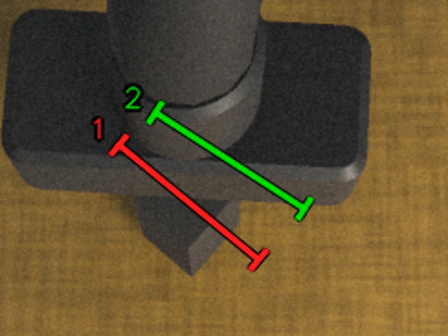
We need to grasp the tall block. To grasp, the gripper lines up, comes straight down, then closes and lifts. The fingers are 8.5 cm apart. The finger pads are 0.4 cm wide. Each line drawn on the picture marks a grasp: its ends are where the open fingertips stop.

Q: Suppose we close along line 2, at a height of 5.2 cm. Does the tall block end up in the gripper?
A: No.
